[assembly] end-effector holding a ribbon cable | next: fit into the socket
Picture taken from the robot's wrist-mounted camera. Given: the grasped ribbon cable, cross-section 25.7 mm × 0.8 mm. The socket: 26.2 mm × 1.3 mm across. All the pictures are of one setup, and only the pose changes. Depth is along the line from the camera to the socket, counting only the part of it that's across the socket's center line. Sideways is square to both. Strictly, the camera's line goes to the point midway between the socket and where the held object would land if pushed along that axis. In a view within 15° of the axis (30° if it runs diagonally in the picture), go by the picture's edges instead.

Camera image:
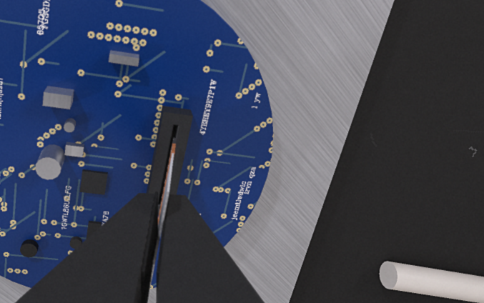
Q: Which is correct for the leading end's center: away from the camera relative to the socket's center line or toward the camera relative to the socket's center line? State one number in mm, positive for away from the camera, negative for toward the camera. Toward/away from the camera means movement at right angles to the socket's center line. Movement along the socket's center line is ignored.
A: 2.1
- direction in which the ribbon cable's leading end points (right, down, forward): [0.09, -0.32, 0.94]

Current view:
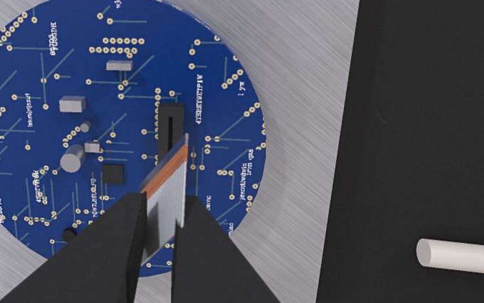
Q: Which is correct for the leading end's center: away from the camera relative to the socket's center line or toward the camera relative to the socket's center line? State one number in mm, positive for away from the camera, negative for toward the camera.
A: -7.9
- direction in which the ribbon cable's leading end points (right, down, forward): [0.09, -0.64, 0.77]

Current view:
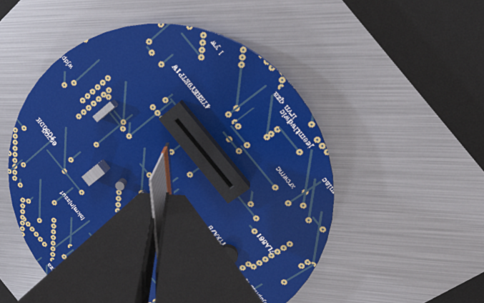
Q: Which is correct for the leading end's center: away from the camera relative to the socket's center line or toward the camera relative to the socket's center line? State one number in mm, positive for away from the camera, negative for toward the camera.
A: 9.8
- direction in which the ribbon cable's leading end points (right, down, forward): [0.16, -0.19, 0.97]

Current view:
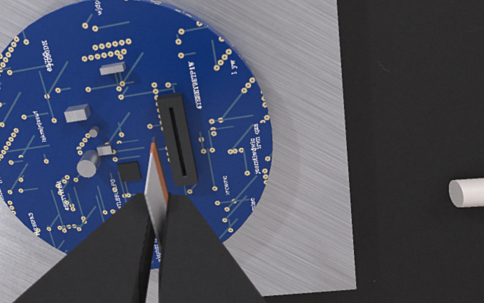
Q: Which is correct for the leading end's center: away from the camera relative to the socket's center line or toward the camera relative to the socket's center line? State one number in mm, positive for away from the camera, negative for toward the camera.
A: -1.5
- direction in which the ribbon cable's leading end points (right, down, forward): [0.06, -0.35, 0.93]

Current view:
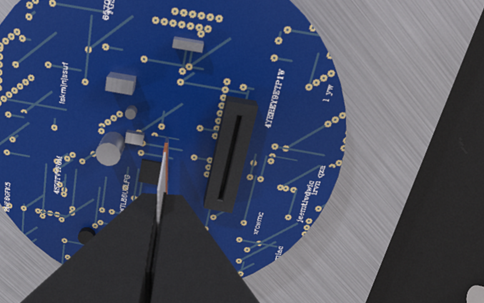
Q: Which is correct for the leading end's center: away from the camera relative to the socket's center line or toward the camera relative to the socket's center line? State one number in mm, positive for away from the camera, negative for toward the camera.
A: 5.9
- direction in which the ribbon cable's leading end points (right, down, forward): [0.09, -0.32, 0.94]

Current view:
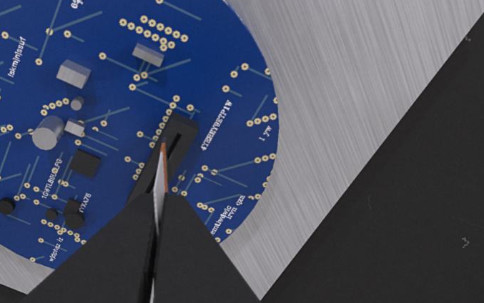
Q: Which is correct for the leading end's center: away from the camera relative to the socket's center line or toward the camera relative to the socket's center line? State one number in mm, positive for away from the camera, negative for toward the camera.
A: 1.1
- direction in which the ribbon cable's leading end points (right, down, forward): [0.09, -0.32, 0.94]
